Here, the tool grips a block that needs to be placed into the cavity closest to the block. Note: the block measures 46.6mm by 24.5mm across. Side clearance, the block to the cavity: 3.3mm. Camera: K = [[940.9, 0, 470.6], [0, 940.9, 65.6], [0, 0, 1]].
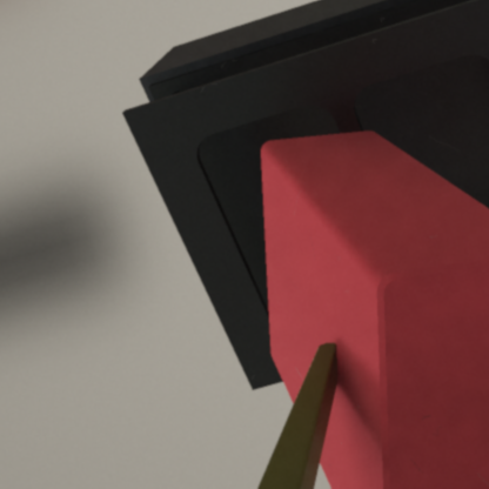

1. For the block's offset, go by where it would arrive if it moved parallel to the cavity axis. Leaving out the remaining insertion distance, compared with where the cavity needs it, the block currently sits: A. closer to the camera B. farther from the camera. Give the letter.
A

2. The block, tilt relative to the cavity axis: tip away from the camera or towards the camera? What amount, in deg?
Away, 17°

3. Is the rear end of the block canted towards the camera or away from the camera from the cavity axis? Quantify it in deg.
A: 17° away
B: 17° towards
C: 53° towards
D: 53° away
B

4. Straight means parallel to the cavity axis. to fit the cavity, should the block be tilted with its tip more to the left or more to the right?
right

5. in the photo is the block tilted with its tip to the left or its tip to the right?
left

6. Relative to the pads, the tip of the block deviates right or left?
Left

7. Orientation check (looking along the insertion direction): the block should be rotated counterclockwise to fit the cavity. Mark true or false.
True

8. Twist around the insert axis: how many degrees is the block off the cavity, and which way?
19°, clockwise

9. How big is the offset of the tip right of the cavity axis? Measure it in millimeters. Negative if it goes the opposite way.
5

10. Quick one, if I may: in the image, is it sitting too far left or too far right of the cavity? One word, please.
right
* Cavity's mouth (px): (303, 228)
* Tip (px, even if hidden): (324, 244)
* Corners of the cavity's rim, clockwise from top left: (188, 141), (326, 98), (410, 310), (281, 347)
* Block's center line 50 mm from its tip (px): (398, 338)
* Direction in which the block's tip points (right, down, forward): [-0.38, -0.13, 0.92]
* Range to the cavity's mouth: 21.2 cm
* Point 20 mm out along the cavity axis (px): (285, 276)
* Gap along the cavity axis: 9 mm
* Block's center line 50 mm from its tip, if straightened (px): (275, 399)
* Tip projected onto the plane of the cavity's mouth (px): (331, 223)
